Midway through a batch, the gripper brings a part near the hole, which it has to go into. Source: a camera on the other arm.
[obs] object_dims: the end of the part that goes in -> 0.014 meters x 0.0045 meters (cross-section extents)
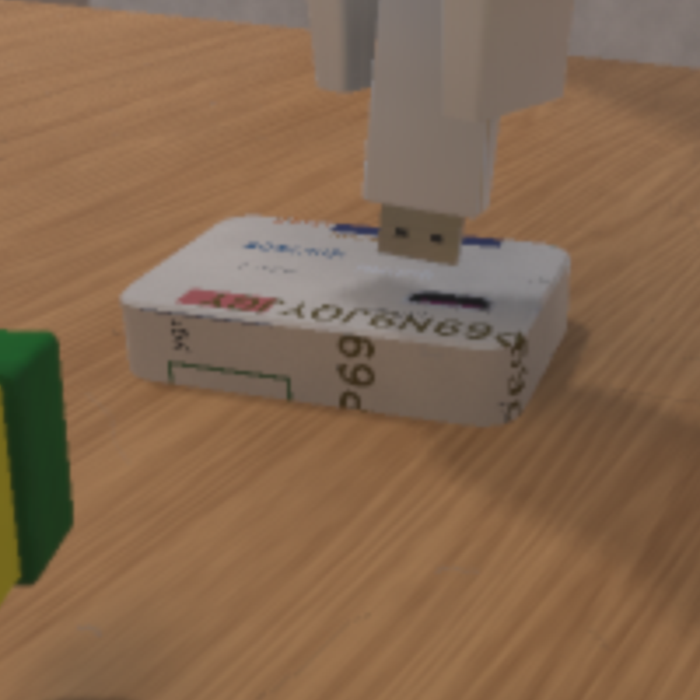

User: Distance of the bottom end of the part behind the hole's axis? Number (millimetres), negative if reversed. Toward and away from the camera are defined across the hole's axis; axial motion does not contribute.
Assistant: -7.3
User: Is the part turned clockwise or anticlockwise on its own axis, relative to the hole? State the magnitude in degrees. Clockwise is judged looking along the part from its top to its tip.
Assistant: anticlockwise, 3°
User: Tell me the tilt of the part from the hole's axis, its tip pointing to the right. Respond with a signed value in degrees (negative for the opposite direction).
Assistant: -6
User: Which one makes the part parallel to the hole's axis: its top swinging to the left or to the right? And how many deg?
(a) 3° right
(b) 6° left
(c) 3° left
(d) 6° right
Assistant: b
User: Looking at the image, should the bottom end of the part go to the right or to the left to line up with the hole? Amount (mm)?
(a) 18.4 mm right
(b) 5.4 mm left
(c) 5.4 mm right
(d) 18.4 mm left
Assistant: c
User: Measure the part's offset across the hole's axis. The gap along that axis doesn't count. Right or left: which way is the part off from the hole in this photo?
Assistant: It's off to the left.
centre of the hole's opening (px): (450, 300)
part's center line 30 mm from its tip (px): (438, 77)
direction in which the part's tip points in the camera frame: [-0.10, 0.92, 0.37]
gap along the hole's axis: 11.0 mm
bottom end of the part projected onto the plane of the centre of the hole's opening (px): (420, 316)
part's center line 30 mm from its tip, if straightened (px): (417, 79)
